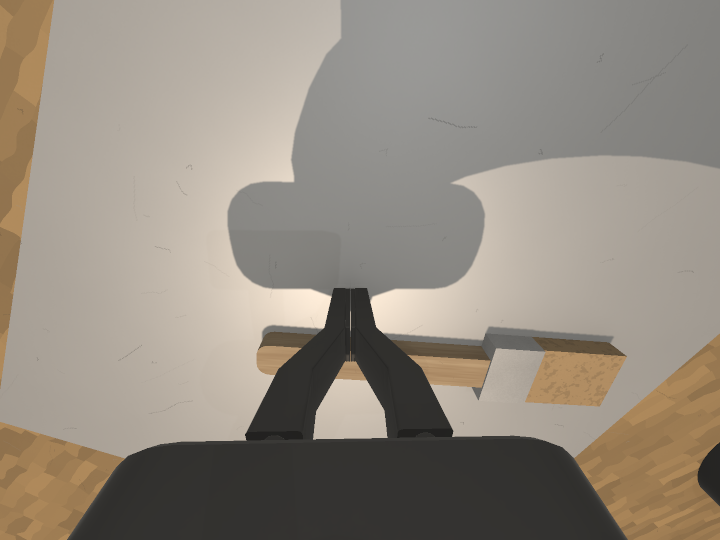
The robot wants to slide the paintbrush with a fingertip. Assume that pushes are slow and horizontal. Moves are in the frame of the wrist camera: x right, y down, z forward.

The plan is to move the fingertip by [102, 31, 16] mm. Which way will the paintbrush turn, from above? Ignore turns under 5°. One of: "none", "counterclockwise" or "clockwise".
clockwise
